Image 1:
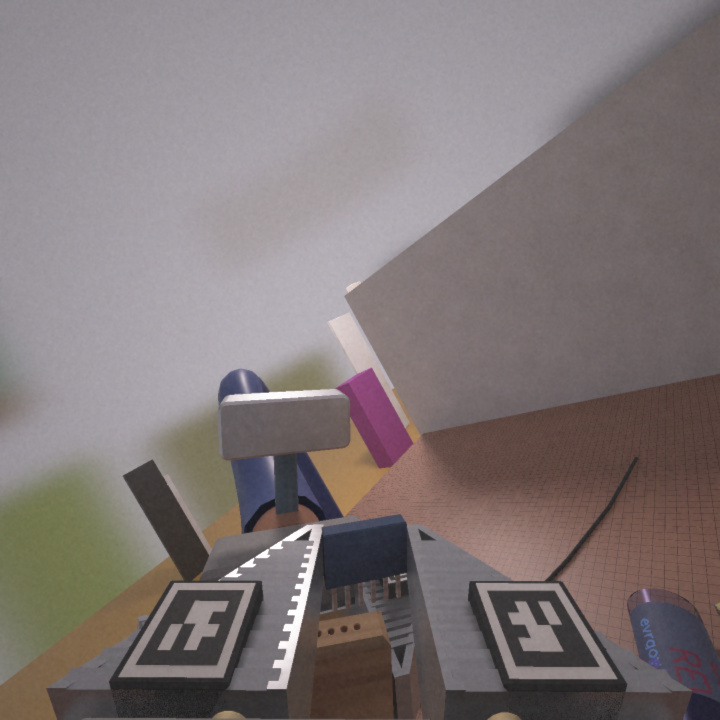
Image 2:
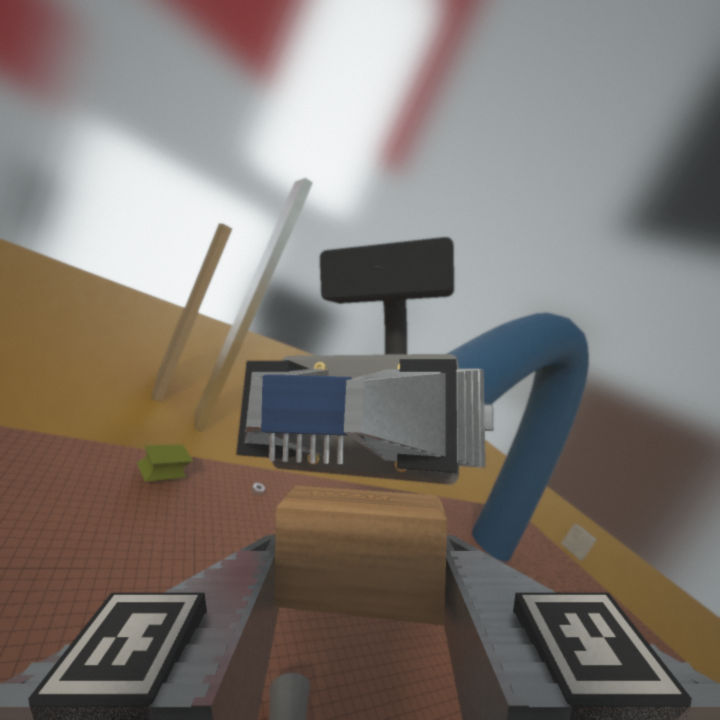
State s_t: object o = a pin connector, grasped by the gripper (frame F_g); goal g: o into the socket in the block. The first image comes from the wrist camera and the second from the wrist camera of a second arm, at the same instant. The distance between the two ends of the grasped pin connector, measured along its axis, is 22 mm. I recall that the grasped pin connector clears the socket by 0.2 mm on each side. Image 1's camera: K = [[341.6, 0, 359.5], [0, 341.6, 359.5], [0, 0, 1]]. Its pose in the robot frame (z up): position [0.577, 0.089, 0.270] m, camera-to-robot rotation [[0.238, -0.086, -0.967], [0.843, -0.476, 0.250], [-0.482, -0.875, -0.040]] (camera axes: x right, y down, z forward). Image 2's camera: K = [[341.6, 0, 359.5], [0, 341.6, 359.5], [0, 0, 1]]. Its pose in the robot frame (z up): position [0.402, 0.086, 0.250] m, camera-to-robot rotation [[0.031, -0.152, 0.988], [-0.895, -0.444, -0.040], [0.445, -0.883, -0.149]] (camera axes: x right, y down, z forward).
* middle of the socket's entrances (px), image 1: [324, 632]
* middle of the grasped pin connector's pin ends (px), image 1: [367, 602]
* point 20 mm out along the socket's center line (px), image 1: [320, 561]
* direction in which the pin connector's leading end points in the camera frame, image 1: [0.04, 1.00, 0.08]
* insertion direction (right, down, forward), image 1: [0.04, 1.00, 0.08]
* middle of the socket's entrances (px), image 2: [349, 495]
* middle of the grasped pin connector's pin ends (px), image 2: [305, 461]
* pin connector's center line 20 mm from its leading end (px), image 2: [307, 383]
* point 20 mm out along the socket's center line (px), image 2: [351, 414]
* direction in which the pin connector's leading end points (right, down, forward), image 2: [-0.03, 1.00, 0.00]
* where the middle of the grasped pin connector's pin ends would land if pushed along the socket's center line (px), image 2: [304, 490]
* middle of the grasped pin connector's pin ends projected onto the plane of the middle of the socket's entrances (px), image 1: [368, 628]

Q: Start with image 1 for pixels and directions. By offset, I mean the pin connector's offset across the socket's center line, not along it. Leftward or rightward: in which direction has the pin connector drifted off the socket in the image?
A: Rightward

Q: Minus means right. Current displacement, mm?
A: -11.7 mm

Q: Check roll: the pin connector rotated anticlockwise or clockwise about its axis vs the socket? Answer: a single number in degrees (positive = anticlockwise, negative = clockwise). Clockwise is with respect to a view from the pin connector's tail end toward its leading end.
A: 4

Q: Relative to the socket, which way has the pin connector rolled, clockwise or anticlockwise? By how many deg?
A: anticlockwise, 4 degrees

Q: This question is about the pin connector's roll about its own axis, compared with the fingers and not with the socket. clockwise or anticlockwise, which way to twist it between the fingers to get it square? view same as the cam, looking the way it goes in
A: clockwise

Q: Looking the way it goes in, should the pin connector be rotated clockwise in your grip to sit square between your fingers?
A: Yes
